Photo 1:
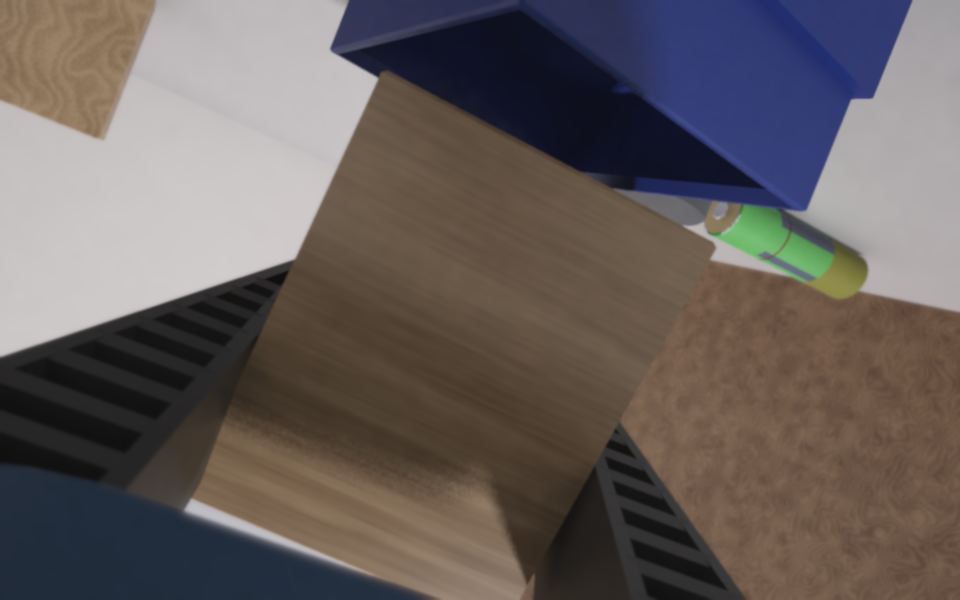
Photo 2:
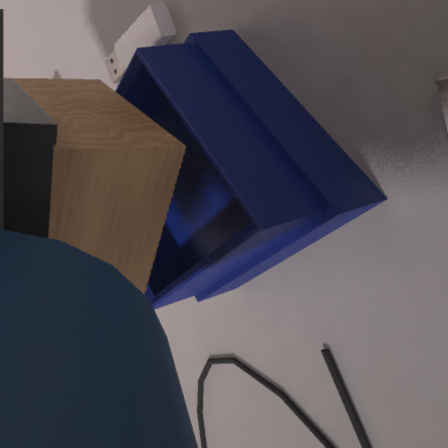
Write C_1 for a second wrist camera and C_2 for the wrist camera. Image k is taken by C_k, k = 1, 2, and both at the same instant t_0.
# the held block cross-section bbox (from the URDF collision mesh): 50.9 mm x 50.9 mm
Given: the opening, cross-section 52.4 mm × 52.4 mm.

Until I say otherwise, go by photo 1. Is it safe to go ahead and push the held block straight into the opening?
No. Tilt the held block's tail end 5° right and 8° towards the camera, pivoting on its leading end. Turn it 27° clockwise, as seen from its tail end. Move the held block 4.2 mm towards the camera. Then slide it straight in.
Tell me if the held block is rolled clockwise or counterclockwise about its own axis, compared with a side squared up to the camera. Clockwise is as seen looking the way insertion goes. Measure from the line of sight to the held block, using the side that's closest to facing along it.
Clockwise
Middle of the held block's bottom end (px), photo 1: [533, 162]
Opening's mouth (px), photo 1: [550, 126]
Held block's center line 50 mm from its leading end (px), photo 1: [405, 414]
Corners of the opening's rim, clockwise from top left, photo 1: [352, 59], [523, 21], [775, 202], [564, 179]
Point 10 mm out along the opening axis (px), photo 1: [527, 183]
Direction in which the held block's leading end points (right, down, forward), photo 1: [0.45, -0.88, -0.14]
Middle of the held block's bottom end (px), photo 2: [119, 183]
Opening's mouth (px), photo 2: [143, 187]
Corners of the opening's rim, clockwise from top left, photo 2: [136, 64], [245, 223], [149, 298], [83, 166]
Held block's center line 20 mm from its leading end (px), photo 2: [58, 187]
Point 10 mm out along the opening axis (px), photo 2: [115, 193]
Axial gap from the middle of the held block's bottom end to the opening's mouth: 5.6 mm
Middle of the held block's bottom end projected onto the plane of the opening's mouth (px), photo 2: [135, 180]
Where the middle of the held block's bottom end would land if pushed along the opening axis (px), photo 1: [545, 131]
